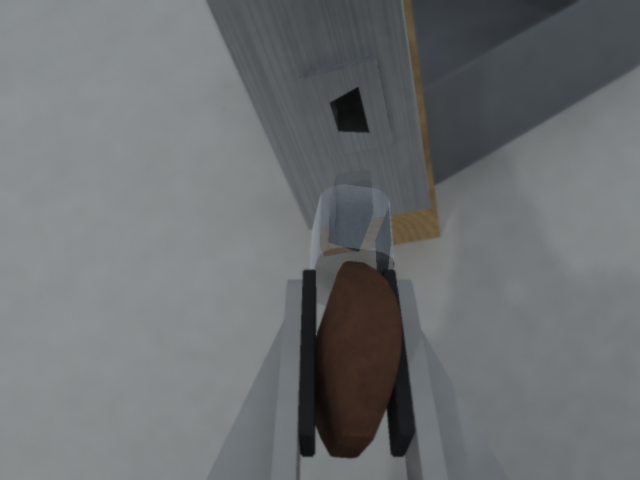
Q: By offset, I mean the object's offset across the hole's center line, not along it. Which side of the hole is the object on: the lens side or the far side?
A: the far side
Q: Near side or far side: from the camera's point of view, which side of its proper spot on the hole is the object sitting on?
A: Far side
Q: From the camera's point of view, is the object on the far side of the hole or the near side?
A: The far side
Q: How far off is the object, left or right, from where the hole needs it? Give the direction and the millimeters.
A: 1 mm left
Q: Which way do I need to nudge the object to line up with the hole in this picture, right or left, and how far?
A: Right, 1 mm
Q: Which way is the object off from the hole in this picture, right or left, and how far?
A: Left, 1 mm
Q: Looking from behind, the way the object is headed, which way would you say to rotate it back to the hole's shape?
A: Counterclockwise.
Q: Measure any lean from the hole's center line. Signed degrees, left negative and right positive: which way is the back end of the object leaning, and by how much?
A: -2°
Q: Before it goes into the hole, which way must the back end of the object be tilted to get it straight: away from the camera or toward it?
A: The back end must be tilted 2° toward the camera.
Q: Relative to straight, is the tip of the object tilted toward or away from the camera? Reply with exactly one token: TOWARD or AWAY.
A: TOWARD
